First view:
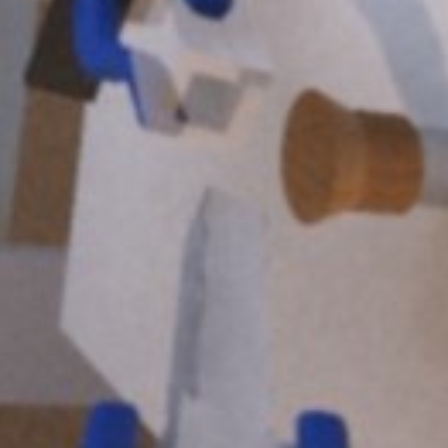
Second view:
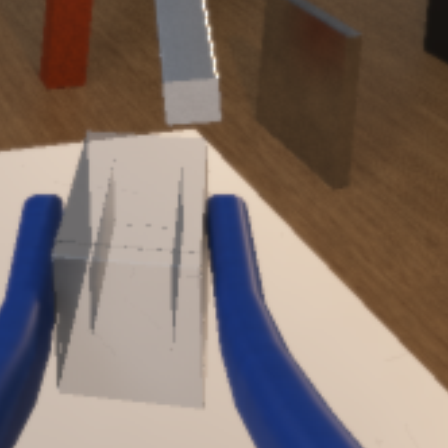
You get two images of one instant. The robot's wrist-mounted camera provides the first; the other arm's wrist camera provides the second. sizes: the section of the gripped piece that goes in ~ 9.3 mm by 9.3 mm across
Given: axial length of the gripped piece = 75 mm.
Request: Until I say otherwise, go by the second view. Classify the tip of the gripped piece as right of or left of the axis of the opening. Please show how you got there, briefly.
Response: Tip at [192, 102], opening at [148, 192]
Gap along the axis ≈ 23.8 mm
Pushed straight in, it lands at [184, 193]
Its miss has a component of 35.9 px right
Scale that way ≈ 7.19 px/mm
Offset = 35.9 / 7.19 = 5.0 mm
Answer: Right
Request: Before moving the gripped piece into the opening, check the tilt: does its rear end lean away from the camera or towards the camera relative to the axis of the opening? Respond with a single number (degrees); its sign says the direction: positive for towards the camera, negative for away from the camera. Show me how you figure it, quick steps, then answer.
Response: Tip at [192, 102]
20 mm back along its center line: [181, 19]
If it were straight, that would be at [197, 45]
The difference has a component of 25.3 px towards the camera
At about 5.05 px/mm, that's 25.3 / 5.05 = 5.0 mm
Its rear end leans asin(5.0 / 20) = 14° that way, so its tip points away from the camera
Answer: 14
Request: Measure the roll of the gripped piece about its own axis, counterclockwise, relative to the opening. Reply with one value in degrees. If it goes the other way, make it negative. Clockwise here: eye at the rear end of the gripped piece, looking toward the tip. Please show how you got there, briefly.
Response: Across its tip, its midline runs from [164, 104] to [219, 99]
Matched to the opening, that would run from [164, 103] to [219, 100]
So it's rolled about 2° clockwise
Answer: -2
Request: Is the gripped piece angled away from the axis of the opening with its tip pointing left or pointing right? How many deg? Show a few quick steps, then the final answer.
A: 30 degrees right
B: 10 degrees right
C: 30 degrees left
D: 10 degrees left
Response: Tip at [192, 102]
20 mm back along its center line: [181, 19]
If it were straight, that would be at [197, 45]
The difference has a component of 19.0 px left
At about 5.33 px/mm, that's 19.0 / 5.33 = 3.6 mm
Its rear end leans asin(3.6 / 20) = 10° that way, so its tip points right
Answer: B
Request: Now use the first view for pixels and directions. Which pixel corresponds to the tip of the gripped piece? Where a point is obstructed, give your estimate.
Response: [224, 224]
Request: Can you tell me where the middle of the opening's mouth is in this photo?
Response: [210, 103]
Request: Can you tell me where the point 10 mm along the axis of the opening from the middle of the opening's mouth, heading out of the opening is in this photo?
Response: [221, 140]
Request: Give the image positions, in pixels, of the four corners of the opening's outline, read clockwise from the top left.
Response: [194, 72], [247, 86], [225, 134], [173, 120]
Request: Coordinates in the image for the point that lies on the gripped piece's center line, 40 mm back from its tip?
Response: [217, 394]
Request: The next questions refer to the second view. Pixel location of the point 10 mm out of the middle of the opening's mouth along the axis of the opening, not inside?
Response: [154, 150]
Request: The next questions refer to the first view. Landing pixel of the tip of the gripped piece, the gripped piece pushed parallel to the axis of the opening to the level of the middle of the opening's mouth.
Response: [197, 128]
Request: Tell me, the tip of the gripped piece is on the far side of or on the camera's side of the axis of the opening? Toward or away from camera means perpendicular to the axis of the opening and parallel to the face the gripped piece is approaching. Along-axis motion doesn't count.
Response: Far side
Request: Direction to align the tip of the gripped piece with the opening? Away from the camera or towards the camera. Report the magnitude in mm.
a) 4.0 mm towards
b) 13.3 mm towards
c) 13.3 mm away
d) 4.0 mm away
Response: a
